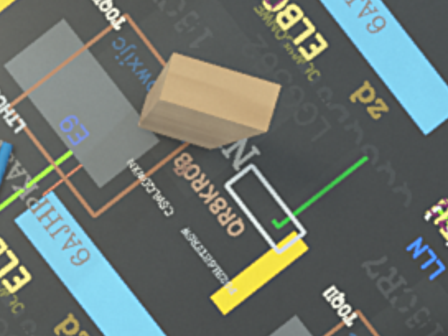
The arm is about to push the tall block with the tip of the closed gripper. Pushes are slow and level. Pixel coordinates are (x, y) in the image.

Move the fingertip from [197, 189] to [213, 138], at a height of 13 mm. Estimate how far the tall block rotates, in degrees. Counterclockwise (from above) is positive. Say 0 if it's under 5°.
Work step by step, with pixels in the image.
In the image, it goes mostly up.
The center of mass is at [195, 110]. Projected to the push's height, it's at [182, 119].
The push's line passes right of the center of mass.
Pushing up, right of the center of mass, turns it counterclockwise.
Answer: 14
